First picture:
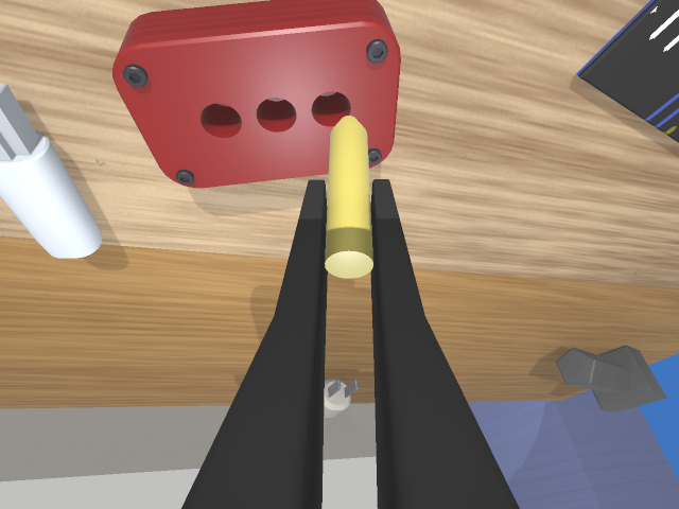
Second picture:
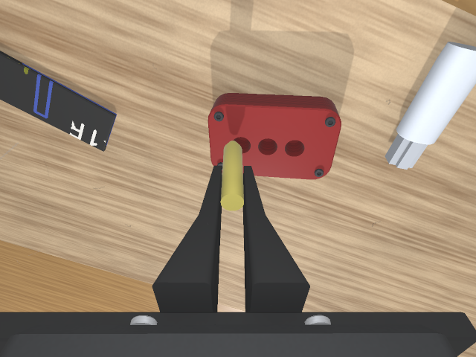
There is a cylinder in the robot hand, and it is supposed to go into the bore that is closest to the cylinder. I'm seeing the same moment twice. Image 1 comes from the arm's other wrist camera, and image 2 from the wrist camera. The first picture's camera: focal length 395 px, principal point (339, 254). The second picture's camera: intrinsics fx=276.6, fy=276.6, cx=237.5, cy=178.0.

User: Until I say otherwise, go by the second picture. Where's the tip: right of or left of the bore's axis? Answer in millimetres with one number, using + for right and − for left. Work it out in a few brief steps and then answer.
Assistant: Tip at (232, 144), bore at (241, 145)
Gap along the axis ≈ 2.9 mm
Pushed straight in, it lands at (233, 141)
Its miss has a component of 8.3 px left
Scale that way ≈ 2.08 px/mm
Offset = 8.3 / 2.08 = 4.0 mm
Answer: -4.0

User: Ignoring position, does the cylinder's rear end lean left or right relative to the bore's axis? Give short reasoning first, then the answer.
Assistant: Tip at (232, 144)
30 mm back along its center line: (232, 184)
If it were straight, that would be at (222, 184)
The difference has a component of 9.7 px right
At about 2.6 px/mm, that's 9.7 / 2.6 = 3.7 mm
Its rear end leans asin(3.7 / 30) = 7° that way, so its tip points left
Answer: right

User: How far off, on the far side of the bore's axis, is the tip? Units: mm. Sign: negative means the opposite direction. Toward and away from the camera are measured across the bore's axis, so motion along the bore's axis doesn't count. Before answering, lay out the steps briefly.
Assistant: The second picture: tip at (232, 144), bore at (241, 145)
The first picture: tip at (348, 123), bore at (331, 109)
Let g be the gap along the axis, d the offset away from the second picture's camera, and s the offset to the right in the second picture
s ≈ -4.0 mm
In the second picture it looks 0.3 mm out along the axis: 0.52 g + 0.85 d + 0.02 s = 0.3
In the first picture it looks 3.6 mm out along the axis: 0.56 g - 0.79 d - 0.24 s = 3.6
Solving: g = 2.9 mm, d = -1.3 mm
Answer: -1.3
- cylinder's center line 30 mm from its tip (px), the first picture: (348, 221)
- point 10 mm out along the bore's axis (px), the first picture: (336, 136)
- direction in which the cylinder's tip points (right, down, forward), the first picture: [0.01, -0.81, 0.59]
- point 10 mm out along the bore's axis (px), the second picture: (238, 156)
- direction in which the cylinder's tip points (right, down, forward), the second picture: [-0.01, -0.62, 0.79]
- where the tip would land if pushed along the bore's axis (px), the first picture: (347, 115)

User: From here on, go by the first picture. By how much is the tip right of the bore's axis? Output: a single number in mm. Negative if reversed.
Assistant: 3.4
